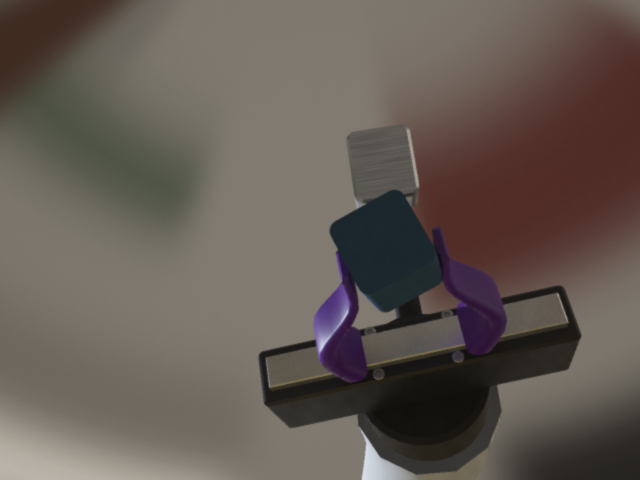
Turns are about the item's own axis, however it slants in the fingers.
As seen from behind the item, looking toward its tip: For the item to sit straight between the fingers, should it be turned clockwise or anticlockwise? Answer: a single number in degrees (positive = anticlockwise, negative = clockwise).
15

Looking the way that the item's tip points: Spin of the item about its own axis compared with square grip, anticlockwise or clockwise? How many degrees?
clockwise, 15°

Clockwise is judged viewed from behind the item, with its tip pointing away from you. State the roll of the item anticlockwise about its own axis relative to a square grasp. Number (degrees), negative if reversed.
-15
